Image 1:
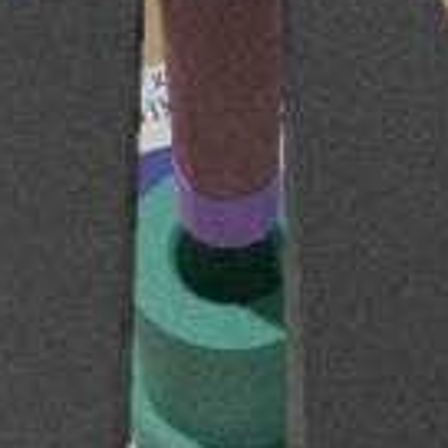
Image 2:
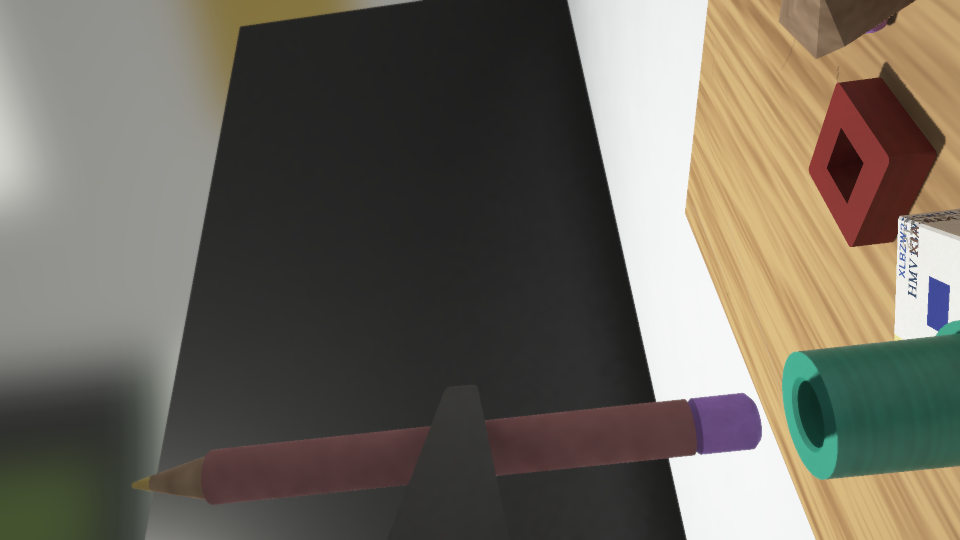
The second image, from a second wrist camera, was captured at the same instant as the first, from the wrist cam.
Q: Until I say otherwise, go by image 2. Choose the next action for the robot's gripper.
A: It's lined up and straight, so guide it straight in.
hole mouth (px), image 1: (232, 251)
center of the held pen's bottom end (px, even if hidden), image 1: (229, 208)
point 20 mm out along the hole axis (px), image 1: (226, 137)
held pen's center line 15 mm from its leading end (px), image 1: (225, 117)
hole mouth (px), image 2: (807, 414)
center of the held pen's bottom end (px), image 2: (754, 420)
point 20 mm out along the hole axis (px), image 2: (675, 428)
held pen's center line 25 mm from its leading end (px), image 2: (591, 437)
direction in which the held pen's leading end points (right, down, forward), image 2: [0.99, -0.12, -0.06]
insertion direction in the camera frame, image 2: [0.99, -0.12, -0.06]
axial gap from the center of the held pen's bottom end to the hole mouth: 8.0 mm
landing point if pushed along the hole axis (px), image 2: (807, 414)
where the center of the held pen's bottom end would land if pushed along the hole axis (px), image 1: (231, 251)
